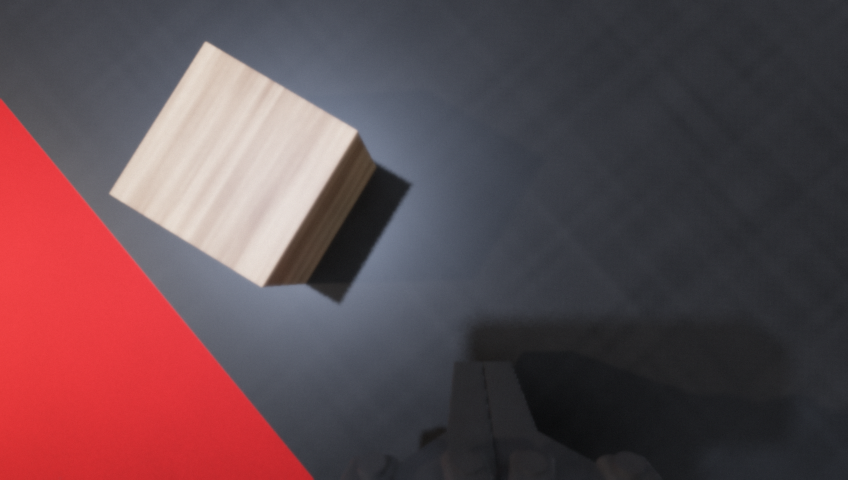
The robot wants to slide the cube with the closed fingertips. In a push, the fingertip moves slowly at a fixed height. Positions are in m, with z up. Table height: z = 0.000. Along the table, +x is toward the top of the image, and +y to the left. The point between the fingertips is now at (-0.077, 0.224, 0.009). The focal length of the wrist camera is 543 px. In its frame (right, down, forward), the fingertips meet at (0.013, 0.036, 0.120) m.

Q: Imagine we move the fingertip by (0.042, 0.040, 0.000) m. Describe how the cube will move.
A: It slides along with almost no turn.

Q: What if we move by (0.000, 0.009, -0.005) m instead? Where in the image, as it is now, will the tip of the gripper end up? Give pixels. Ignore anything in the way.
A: (438, 396)
